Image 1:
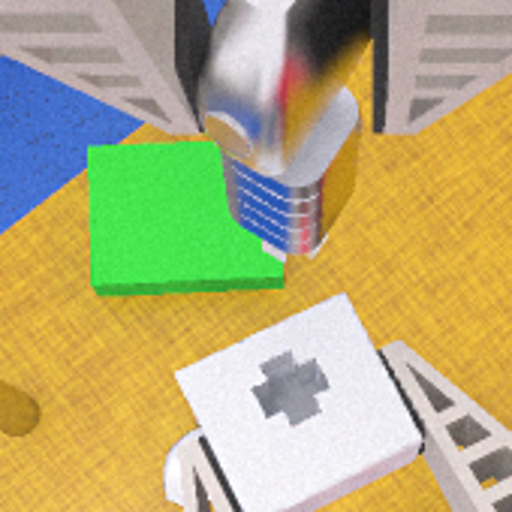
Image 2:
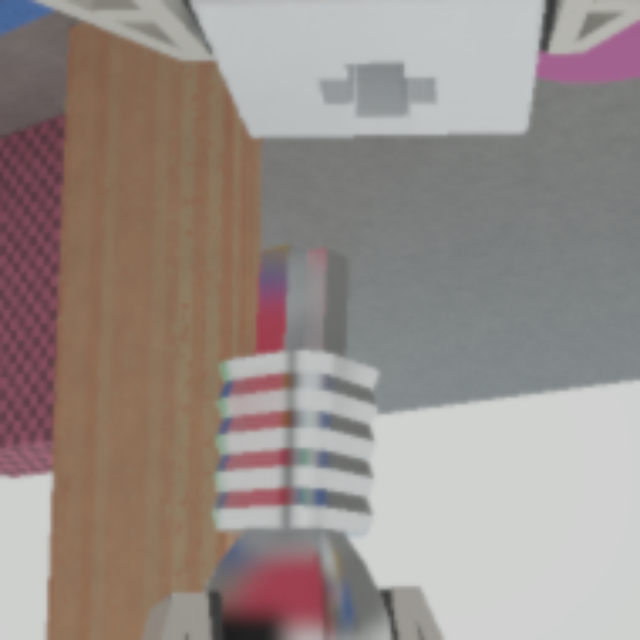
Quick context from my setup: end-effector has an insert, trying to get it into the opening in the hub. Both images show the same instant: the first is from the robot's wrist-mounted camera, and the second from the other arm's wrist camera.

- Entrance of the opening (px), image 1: (291, 387)
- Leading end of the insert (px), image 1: (292, 231)
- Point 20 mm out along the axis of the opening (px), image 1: (286, 358)
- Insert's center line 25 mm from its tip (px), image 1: (291, 169)
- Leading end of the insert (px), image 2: (303, 259)
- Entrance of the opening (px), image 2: (378, 91)
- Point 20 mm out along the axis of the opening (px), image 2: (378, 245)
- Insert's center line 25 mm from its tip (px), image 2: (297, 427)
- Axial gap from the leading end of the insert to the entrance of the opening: 13.9 mm
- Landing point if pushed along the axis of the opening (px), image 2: (304, 168)
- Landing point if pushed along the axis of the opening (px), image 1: (294, 260)
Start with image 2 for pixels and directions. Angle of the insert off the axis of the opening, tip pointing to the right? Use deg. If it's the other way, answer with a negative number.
2
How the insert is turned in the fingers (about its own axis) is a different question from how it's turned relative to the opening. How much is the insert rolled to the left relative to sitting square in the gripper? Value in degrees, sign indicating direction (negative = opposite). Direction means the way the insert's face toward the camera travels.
-31
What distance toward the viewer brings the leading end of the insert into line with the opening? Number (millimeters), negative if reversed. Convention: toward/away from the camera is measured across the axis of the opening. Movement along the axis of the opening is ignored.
25.0
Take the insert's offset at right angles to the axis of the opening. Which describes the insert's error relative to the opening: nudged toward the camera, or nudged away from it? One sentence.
It's nudged away from the camera.
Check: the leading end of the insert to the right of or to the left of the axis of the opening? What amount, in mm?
10.0 mm left
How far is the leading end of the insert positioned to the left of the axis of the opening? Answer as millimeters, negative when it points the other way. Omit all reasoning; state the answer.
10.0
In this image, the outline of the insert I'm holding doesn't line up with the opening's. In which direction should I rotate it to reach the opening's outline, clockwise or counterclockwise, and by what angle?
Clockwise, 31°.
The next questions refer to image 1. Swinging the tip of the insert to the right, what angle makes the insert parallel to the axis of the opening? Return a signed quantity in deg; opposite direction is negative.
2
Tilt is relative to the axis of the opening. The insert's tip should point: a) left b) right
b
